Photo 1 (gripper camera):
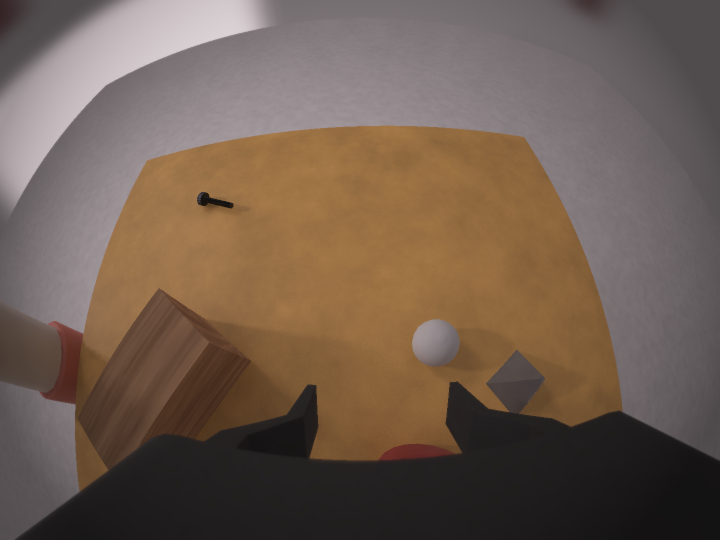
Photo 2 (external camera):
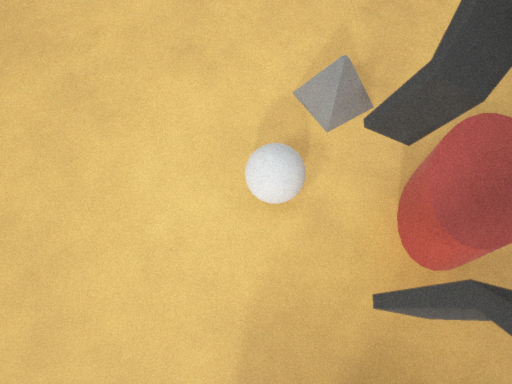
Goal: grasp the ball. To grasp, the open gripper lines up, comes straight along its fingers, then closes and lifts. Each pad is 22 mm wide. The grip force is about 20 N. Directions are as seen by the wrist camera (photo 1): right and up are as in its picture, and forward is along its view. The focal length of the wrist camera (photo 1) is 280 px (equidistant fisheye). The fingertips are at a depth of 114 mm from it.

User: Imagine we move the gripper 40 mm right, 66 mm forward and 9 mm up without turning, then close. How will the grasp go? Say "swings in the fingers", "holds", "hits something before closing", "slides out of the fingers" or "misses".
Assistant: holds
